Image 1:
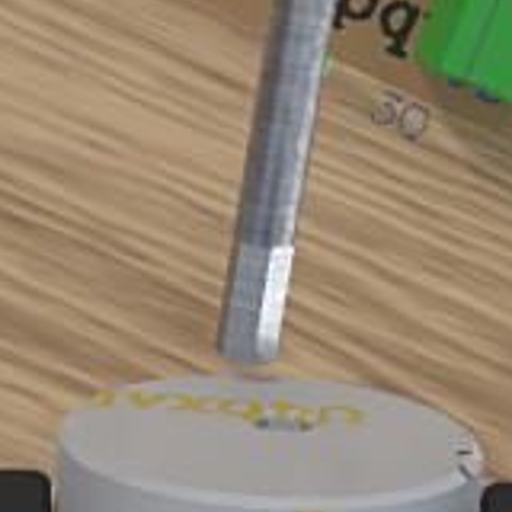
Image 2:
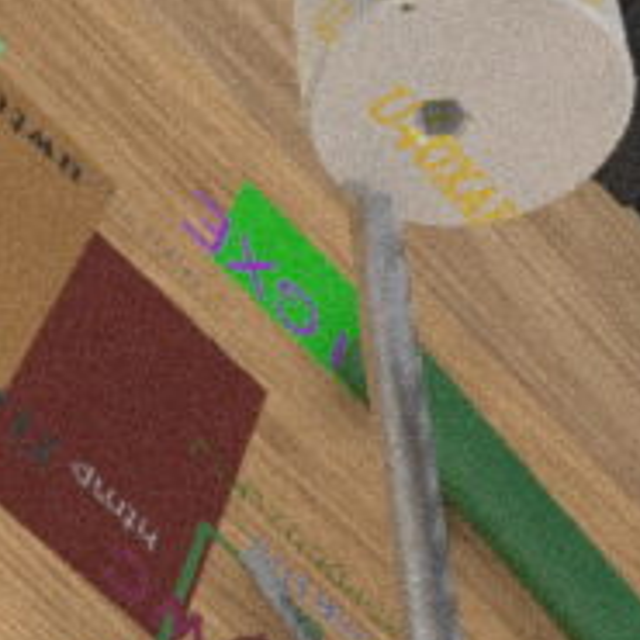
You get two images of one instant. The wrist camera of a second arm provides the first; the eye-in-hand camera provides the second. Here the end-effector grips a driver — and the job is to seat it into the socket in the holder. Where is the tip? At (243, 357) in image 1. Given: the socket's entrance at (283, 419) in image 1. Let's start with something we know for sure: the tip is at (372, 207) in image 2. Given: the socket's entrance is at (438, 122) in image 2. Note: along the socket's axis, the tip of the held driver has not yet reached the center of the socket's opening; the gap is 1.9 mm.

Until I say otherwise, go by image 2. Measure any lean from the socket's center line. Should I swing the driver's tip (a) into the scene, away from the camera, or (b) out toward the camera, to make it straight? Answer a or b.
b
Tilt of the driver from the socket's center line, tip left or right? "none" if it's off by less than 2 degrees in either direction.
none
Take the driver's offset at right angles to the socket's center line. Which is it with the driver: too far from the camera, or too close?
Too far from the camera, 8 mm.
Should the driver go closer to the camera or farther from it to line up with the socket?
Closer
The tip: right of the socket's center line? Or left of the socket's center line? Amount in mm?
7 mm left
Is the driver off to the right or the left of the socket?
It's off to the left.
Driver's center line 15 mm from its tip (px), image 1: (274, 177)
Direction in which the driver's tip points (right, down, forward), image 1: [-0.15, 0.96, 0.22]
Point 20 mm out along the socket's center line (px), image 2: (462, 278)
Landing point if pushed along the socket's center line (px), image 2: (370, 194)
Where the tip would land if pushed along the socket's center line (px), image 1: (242, 379)
